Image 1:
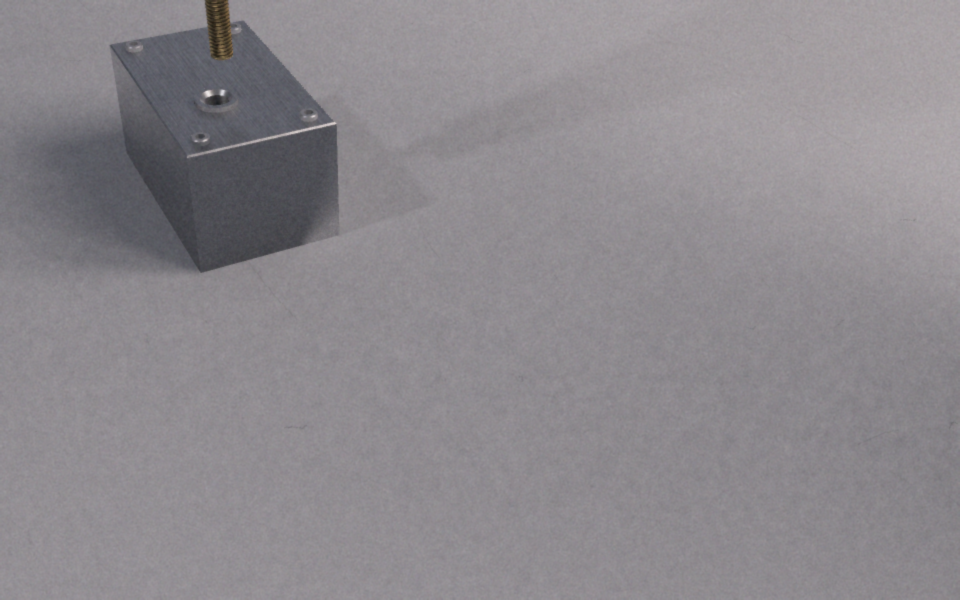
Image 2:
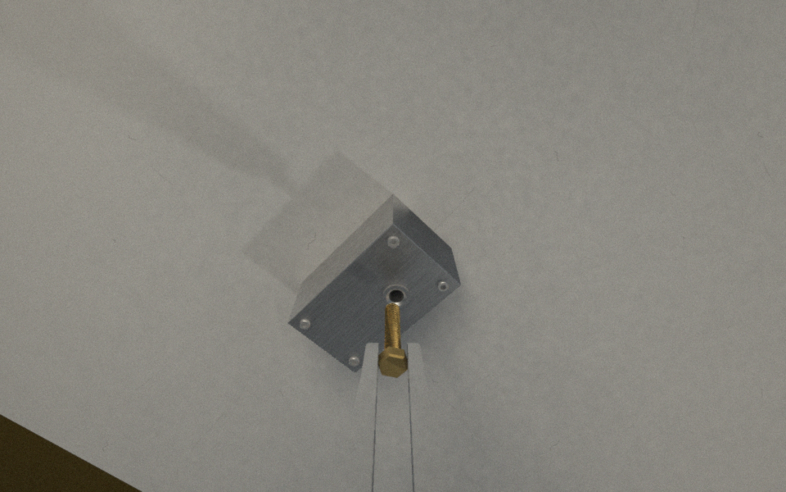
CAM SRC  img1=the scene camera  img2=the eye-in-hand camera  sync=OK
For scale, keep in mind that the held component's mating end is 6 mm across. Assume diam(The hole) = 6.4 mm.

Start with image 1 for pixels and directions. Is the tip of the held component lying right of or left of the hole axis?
Right
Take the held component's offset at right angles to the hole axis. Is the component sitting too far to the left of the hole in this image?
No
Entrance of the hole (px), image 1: x=216, y=97
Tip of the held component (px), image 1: x=221, y=55
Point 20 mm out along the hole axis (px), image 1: x=209, y=27
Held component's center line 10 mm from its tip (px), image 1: x=218, y=19
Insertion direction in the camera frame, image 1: [-0.06, 0.78, 0.62]
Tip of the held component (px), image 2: x=392, y=309
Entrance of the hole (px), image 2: x=396, y=297
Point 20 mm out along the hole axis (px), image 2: x=396, y=325
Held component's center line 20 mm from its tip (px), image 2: x=392, y=339
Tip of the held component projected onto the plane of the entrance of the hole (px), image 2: x=392, y=293
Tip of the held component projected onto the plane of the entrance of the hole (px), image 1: x=225, y=95
